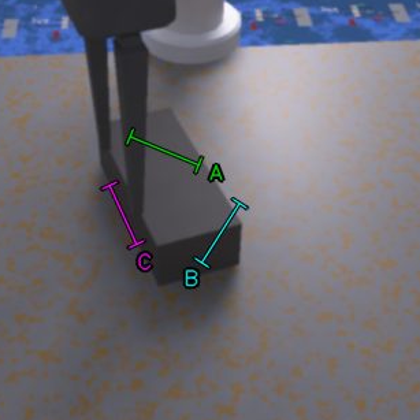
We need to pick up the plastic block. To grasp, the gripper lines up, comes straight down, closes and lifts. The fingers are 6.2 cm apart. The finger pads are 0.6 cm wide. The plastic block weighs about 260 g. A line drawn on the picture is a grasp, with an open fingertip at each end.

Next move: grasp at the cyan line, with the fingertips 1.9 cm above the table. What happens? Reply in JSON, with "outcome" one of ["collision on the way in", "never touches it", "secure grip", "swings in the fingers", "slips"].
{"outcome": "slips"}
